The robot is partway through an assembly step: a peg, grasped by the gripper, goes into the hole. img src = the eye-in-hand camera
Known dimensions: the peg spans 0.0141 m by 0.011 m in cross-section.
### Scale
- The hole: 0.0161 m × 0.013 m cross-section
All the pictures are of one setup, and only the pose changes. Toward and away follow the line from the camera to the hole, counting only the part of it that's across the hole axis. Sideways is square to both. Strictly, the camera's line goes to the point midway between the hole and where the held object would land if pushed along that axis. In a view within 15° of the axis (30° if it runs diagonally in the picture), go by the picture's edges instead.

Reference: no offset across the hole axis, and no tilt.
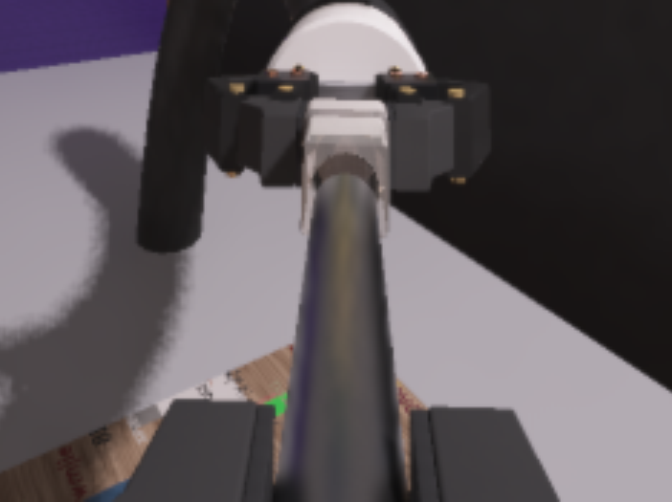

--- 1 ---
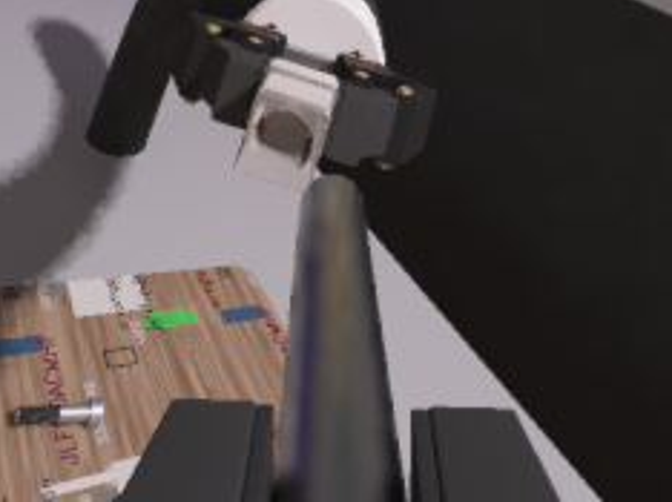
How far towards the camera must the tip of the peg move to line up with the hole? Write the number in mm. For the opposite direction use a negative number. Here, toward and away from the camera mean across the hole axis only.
1.7
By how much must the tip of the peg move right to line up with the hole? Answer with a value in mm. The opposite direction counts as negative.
-14.7
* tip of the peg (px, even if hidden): (331, 207)
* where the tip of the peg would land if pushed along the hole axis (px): (335, 161)

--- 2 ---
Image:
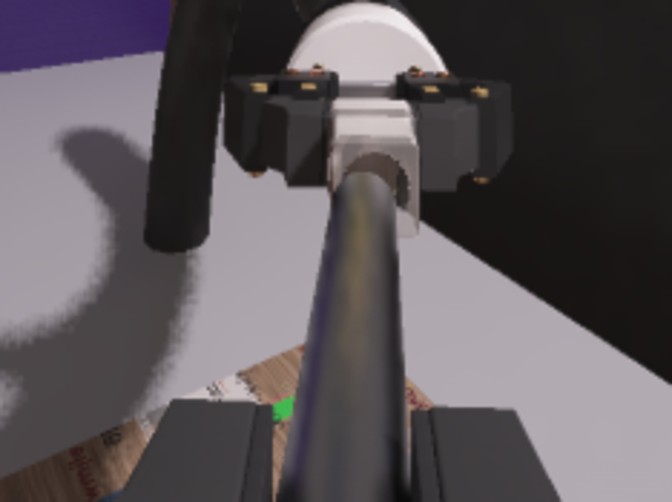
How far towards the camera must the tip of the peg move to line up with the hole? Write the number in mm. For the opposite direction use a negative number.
-0.3
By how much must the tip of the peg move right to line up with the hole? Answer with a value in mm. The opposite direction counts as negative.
2.9
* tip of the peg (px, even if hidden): (363, 205)
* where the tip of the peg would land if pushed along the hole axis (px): (362, 189)

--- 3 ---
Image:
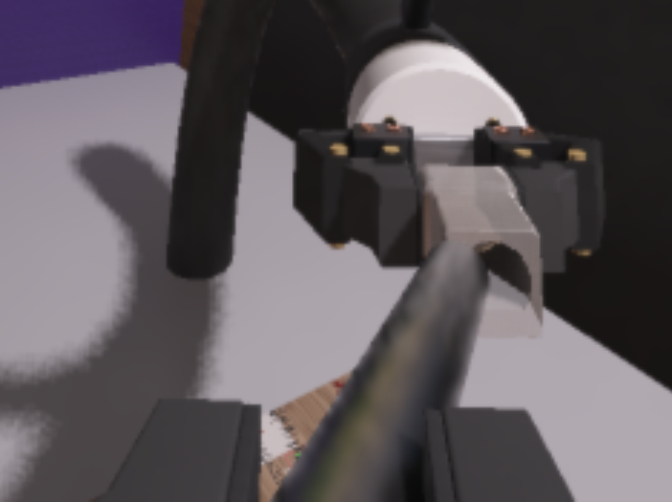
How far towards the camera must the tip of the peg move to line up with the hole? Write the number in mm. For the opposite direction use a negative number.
-4.5
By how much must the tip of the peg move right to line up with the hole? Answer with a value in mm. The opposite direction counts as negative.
7.1
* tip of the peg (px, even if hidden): (455, 278)
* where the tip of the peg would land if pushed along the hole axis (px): (453, 273)

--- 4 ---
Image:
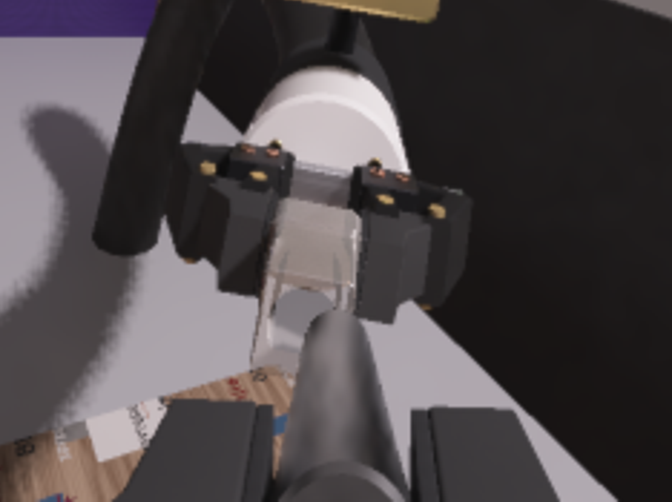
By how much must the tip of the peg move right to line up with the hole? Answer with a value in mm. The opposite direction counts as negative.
-7.3
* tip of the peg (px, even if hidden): (336, 350)
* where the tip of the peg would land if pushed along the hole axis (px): (337, 329)
